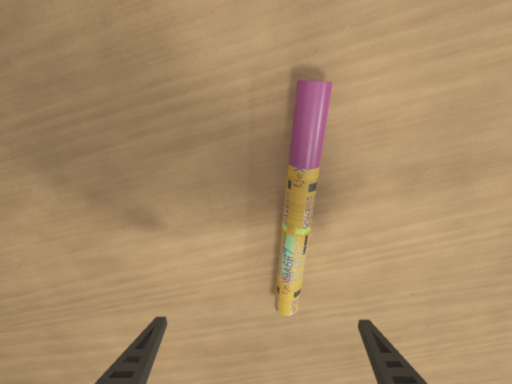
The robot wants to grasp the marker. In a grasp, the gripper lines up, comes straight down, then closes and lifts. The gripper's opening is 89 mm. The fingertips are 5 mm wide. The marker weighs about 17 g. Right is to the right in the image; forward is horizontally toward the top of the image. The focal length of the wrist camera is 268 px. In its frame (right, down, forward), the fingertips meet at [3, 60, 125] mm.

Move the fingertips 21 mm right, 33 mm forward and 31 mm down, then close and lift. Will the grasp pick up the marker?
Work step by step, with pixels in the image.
Open fingertips: [217, 225] and [389, 226]
Their height above the table: 22 mm
Way in: clear.
Between the pads: nothing. They close 5 mm short of it.
Answer: No.

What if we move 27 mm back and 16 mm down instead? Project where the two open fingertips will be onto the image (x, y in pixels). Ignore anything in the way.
[182, 331] and [341, 333]

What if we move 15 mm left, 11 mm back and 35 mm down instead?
[163, 284] and [311, 286]
